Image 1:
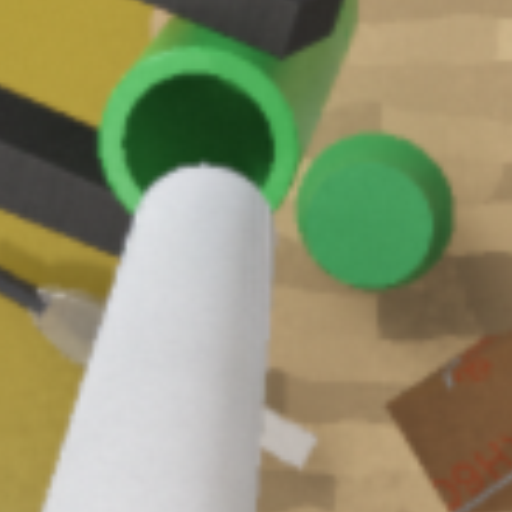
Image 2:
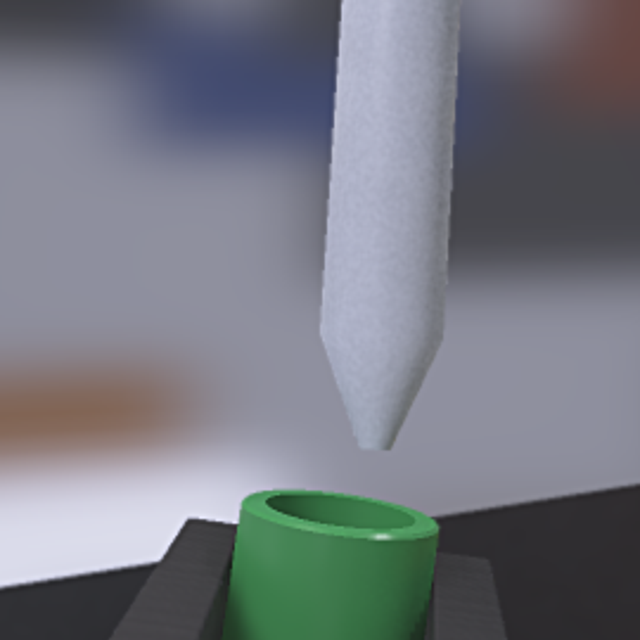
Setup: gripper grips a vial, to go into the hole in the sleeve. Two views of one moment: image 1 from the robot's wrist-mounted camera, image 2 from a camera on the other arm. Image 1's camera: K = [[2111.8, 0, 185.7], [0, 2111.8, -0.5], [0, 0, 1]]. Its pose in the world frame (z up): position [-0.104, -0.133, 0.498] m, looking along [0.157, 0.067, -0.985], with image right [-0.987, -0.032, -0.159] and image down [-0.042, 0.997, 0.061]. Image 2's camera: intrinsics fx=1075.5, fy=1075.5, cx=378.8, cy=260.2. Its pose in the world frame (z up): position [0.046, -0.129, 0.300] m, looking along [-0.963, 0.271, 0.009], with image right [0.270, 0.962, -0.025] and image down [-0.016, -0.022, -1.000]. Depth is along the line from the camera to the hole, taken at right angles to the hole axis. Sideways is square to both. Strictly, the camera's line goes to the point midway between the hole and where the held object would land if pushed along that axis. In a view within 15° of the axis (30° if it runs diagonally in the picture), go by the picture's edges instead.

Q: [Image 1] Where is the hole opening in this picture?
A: [197, 146]
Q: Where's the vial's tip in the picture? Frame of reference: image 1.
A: [211, 200]
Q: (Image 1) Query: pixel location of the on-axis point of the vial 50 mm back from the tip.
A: [179, 367]
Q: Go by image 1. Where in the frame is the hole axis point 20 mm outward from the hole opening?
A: [163, 205]
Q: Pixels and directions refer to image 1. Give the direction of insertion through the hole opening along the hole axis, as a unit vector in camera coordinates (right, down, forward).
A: [0.18, -0.22, 0.96]
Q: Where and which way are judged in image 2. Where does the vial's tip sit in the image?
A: [374, 449]
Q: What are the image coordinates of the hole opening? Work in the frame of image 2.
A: [340, 510]
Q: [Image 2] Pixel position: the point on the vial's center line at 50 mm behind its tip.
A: [399, 27]
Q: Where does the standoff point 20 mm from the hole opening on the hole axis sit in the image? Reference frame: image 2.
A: [365, 330]
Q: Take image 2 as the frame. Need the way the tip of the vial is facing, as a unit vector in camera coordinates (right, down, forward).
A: [-0.06, 0.99, -0.14]
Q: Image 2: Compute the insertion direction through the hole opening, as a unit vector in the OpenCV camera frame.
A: [-0.14, 0.99, -0.04]
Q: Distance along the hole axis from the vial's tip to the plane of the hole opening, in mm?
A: 6.7 mm
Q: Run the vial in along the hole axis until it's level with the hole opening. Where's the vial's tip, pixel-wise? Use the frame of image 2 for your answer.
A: [366, 508]
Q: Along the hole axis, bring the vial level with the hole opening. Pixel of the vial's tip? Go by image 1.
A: [221, 181]
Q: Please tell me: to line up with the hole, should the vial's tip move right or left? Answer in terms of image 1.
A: Left
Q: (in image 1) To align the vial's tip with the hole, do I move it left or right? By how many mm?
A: Left, 4.0 mm
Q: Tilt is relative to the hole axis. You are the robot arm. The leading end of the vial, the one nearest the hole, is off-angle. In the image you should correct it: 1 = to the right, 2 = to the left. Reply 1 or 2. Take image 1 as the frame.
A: 1
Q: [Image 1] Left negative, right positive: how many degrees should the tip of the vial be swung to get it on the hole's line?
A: 4°
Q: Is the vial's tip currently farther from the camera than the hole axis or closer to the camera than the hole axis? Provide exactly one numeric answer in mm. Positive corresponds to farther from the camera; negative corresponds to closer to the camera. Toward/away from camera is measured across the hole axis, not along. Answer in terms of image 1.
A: 2.1
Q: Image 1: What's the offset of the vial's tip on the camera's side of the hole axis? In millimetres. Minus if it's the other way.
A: -2.1
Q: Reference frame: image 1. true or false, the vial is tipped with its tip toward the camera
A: false
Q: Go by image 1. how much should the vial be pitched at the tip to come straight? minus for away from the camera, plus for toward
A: +5°
